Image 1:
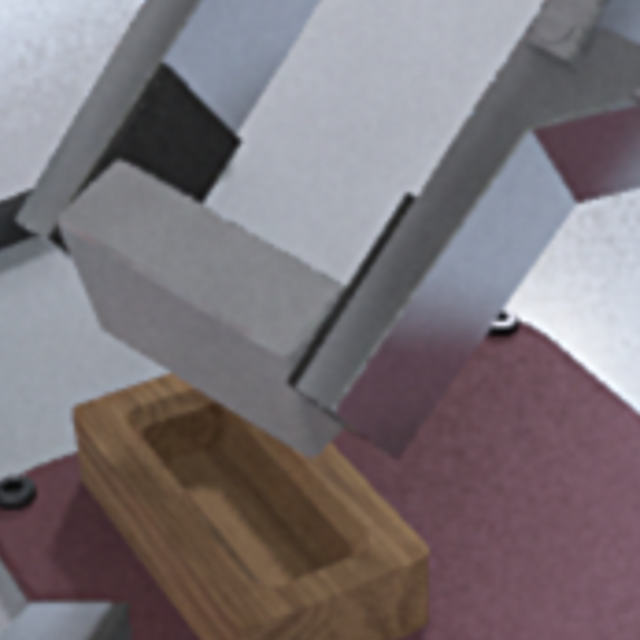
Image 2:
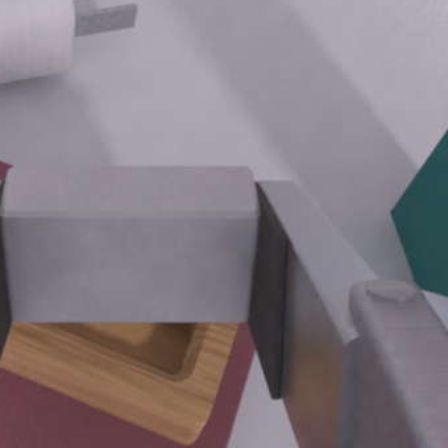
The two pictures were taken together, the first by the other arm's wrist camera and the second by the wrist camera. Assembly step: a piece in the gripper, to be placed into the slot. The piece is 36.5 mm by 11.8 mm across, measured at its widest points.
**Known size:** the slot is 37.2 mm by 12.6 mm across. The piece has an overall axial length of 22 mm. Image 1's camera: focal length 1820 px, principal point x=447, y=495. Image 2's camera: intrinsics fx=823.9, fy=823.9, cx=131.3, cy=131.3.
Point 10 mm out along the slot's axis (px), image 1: x=236, y=413
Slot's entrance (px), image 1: x=241, y=477

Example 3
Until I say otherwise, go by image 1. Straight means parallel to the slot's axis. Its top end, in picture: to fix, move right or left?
right

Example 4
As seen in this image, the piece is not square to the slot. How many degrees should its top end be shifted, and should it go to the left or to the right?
8 degrees, to the right
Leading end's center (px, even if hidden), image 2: x=129, y=297
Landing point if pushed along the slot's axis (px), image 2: x=120, y=330
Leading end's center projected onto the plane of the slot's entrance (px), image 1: x=239, y=440

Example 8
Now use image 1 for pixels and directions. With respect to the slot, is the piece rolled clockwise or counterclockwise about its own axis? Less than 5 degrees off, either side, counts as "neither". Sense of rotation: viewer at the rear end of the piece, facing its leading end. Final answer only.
Counterclockwise

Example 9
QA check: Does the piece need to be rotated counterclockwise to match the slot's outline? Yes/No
No

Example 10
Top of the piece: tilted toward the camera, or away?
Toward

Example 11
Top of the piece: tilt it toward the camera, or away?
Away
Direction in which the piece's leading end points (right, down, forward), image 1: [0.09, 0.53, 0.84]
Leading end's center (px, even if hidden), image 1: x=233, y=362
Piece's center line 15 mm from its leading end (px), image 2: x=129, y=224
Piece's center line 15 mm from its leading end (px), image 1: x=209, y=287
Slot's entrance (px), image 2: x=91, y=299
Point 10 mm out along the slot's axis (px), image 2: x=96, y=272
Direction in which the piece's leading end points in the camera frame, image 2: [0.00, 0.83, 0.56]
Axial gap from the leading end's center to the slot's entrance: 12.4 mm

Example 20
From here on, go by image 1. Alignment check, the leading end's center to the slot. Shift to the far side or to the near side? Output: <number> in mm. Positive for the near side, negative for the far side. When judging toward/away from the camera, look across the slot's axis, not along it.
7.5

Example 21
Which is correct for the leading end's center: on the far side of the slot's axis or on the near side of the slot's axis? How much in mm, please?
7.5 mm to the far side

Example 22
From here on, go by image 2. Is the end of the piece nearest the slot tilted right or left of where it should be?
right

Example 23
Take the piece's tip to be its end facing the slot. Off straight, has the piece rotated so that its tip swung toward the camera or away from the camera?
Toward the camera

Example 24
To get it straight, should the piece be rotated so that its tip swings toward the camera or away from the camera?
Away from the camera
